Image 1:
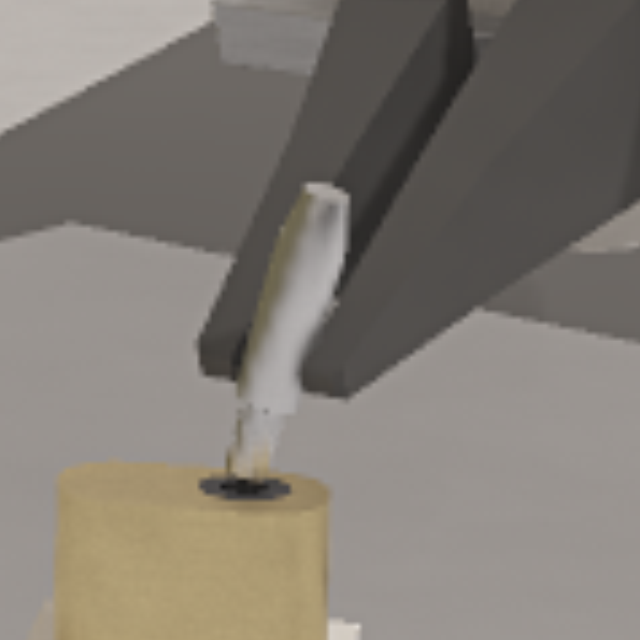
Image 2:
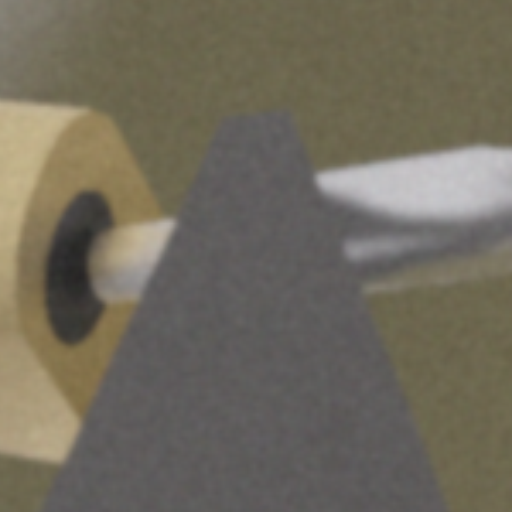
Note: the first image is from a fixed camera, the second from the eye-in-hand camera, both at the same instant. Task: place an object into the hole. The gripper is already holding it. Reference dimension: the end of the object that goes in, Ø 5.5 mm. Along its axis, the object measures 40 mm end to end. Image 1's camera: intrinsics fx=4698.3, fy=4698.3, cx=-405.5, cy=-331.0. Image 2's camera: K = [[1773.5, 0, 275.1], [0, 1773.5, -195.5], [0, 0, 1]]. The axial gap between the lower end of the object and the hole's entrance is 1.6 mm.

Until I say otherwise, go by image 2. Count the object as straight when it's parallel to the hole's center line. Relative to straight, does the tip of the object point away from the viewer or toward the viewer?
away

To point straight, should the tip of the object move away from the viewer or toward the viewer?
toward

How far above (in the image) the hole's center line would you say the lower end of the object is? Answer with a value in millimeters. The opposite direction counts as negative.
0.1

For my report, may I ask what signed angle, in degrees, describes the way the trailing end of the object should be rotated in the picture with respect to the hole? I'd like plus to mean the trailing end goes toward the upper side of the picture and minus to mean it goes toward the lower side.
-12°

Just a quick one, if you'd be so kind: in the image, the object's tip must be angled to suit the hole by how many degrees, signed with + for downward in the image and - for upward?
-12°
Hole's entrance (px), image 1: [244, 487]
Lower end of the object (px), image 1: [243, 475]
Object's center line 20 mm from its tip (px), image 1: [285, 335]
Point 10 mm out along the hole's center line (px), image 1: [246, 411]
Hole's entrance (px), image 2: [81, 266]
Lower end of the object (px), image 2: [101, 267]
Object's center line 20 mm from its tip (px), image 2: [325, 235]
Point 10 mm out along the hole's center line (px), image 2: [198, 281]
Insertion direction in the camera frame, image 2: [-0.93, -0.02, 0.37]
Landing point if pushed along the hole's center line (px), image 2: [82, 265]
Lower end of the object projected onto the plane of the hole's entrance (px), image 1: [243, 488]
